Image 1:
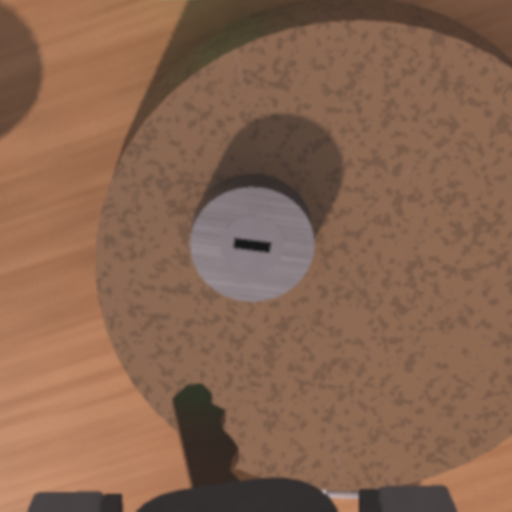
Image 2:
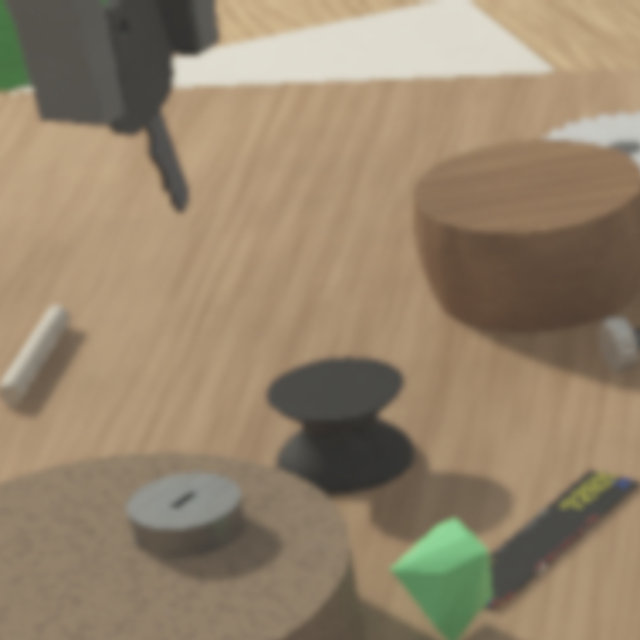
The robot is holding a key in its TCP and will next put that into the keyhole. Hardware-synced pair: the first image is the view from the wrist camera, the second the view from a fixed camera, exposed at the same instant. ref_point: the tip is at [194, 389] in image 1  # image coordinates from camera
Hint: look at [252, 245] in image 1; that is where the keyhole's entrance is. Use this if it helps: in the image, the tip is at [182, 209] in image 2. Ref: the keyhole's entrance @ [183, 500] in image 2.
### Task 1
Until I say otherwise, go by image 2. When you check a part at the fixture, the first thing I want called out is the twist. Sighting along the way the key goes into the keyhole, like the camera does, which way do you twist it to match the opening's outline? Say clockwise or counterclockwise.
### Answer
clockwise

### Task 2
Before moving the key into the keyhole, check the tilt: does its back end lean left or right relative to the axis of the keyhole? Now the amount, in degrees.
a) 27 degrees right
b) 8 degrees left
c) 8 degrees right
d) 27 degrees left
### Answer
b

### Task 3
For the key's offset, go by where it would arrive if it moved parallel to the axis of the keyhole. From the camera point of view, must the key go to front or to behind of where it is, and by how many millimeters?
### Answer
To front, 2.9 mm

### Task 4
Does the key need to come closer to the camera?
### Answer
Yes.

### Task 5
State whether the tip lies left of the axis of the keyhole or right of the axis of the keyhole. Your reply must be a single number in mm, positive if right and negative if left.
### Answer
+11.5

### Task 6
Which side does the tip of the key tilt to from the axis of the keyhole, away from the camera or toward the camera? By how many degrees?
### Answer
away, 8 degrees

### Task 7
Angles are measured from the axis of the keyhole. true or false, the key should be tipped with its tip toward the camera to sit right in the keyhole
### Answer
true
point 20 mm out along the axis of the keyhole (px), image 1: [252, 287]
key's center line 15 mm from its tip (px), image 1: [210, 450]
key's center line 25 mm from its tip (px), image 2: [147, 112]
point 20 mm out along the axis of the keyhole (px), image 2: [169, 424]
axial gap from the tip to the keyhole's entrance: 70.1 mm
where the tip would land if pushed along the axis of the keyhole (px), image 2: [231, 486]
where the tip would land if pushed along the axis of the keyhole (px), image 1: [209, 211]

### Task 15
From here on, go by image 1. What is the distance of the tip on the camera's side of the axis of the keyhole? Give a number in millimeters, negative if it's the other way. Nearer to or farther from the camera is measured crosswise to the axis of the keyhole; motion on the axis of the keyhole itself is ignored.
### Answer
+7.5
